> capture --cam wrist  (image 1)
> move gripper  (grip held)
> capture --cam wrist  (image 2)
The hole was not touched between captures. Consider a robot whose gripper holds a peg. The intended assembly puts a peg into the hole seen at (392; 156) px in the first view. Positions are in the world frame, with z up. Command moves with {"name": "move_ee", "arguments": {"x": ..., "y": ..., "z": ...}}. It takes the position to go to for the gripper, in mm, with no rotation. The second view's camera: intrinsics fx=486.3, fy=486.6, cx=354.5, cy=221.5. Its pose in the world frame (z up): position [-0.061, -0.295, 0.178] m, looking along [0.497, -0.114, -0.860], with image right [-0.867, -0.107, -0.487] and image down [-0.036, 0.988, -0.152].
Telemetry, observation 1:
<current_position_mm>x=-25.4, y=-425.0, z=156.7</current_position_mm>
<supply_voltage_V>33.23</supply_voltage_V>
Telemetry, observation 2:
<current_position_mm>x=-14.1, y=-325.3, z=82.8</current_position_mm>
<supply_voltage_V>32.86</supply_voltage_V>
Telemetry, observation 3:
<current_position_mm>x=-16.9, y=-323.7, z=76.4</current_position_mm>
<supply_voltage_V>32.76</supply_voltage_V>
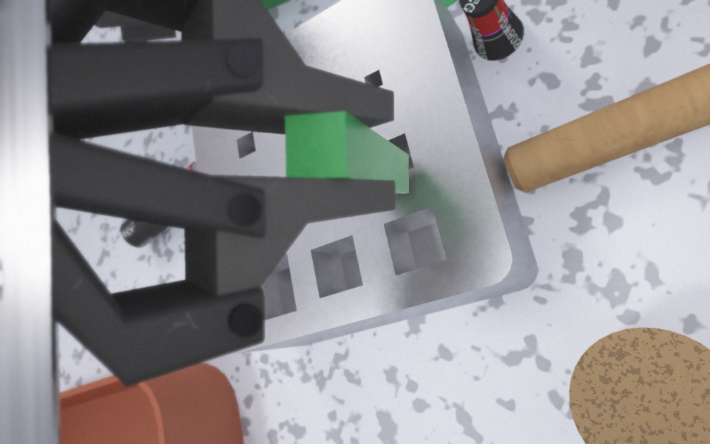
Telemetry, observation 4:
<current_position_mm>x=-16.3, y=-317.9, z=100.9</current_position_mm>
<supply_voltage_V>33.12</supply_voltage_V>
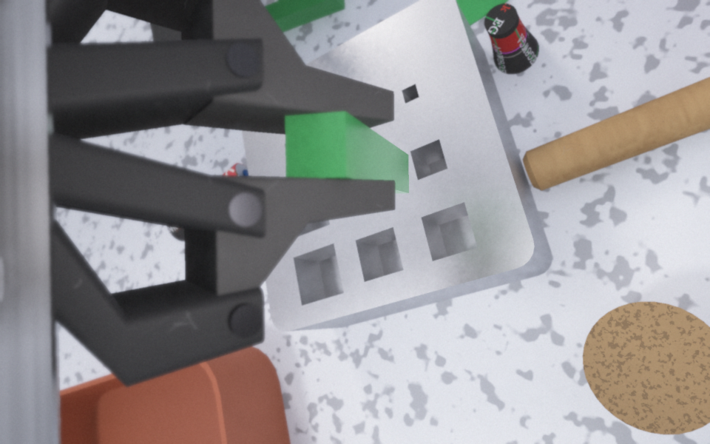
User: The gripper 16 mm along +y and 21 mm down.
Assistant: {"name": "move_ee", "arguments": {"x": -16.3, "y": -301.9, "z": 79.9}}
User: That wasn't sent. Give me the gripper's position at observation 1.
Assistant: x=-25.4, y=-425.0, z=156.7
